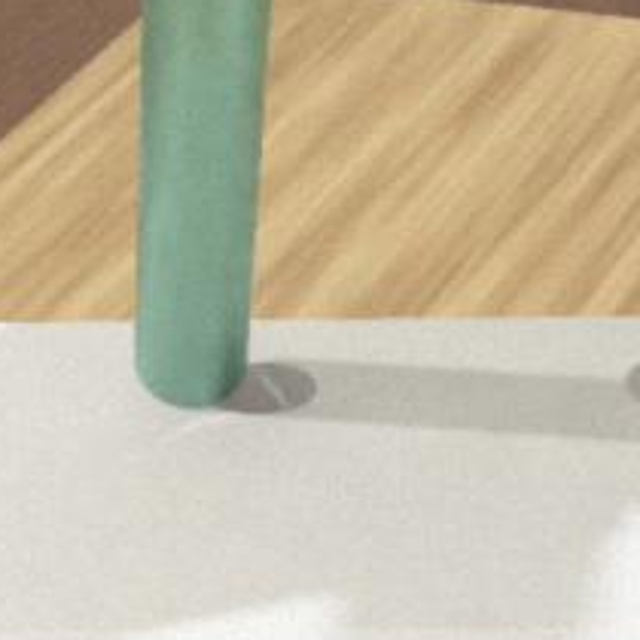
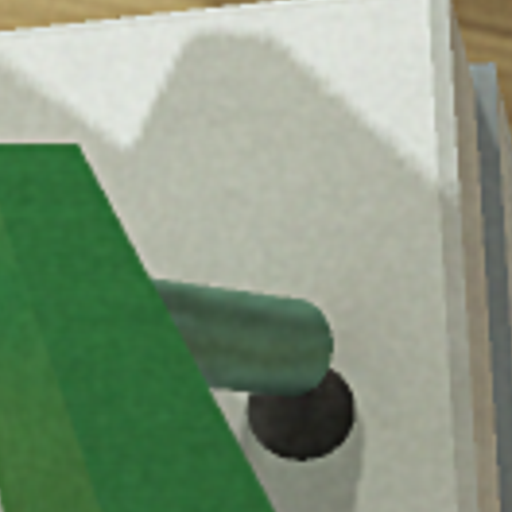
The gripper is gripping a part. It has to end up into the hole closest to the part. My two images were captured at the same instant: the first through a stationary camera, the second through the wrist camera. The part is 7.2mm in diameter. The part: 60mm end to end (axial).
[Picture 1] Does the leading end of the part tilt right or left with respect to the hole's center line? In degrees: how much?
2 degrees left
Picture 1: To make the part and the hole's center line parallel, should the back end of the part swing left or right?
Left
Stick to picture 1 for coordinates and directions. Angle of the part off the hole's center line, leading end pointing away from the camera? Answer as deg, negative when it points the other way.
32
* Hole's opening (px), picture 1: (257, 387)
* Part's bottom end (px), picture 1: (190, 360)
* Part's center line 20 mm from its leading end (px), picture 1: (198, 179)
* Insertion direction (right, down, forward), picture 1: [0.03, 0.90, 0.43]
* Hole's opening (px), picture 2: (300, 409)
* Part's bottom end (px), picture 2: (291, 347)
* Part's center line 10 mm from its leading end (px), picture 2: (194, 335)
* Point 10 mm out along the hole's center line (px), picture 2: (280, 383)
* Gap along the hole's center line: 2.1 mm
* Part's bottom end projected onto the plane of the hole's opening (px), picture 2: (295, 353)
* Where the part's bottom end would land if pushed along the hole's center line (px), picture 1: (191, 389)
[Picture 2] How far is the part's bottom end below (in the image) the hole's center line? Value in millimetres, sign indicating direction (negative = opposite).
-4.2
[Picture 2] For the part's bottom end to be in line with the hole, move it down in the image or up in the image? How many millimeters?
4.2 mm down
